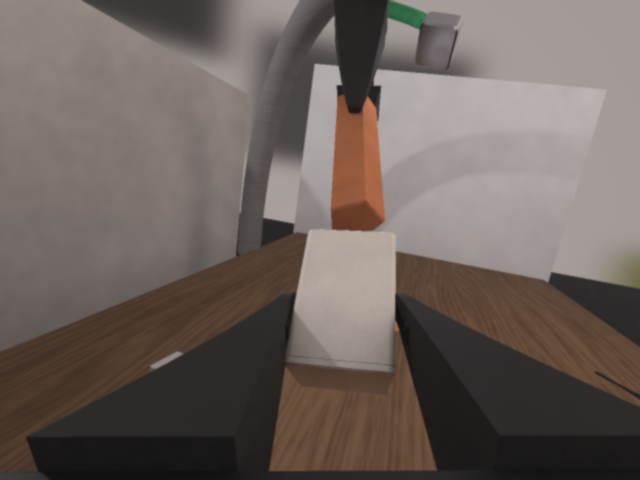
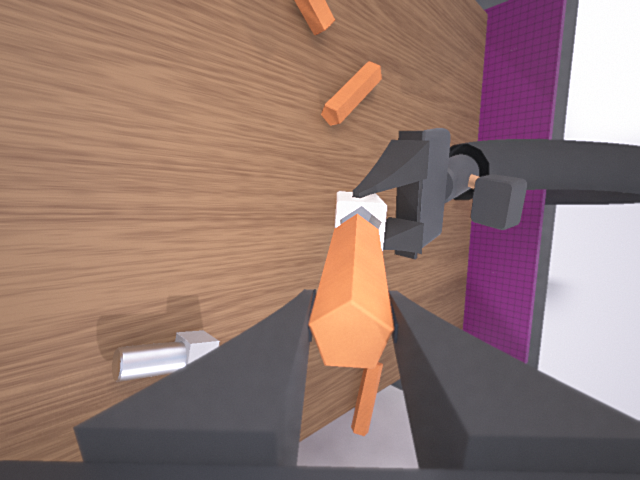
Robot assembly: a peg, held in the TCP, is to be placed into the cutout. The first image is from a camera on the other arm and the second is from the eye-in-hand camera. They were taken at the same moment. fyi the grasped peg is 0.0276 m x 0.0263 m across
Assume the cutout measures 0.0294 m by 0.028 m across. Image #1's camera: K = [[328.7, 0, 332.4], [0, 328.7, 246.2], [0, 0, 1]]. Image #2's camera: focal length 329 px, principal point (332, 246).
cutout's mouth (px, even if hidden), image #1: (352, 253)
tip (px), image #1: (355, 222)
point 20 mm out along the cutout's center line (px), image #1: (355, 218)
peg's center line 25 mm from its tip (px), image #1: (355, 187)
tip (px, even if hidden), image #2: (356, 235)
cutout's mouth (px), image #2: (360, 227)
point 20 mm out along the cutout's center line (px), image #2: (362, 235)
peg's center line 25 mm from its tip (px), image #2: (355, 249)
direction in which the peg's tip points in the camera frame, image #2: [0.09, -0.35, 0.93]
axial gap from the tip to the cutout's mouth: 21 mm
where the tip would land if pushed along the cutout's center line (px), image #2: (354, 228)
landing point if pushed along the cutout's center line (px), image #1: (351, 257)
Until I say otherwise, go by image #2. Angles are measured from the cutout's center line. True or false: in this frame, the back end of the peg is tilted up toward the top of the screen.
False
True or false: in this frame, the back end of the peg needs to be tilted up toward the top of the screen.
True
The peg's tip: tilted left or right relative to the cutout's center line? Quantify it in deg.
4° right
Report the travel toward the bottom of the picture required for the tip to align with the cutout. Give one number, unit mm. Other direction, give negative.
0
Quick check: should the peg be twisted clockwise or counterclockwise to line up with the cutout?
clockwise
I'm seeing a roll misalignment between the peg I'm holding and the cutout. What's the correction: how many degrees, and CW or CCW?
2° CW
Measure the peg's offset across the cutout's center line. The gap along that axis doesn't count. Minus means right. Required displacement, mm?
-4 mm
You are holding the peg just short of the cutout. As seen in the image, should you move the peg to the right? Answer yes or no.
Yes
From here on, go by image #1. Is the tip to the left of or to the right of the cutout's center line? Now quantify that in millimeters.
0 mm
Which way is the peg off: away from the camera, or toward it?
away
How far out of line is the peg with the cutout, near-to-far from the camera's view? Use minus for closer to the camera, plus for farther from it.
+4 mm
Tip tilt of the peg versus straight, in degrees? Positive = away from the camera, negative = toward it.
-5°
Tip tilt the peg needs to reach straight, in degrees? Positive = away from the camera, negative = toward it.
+5°
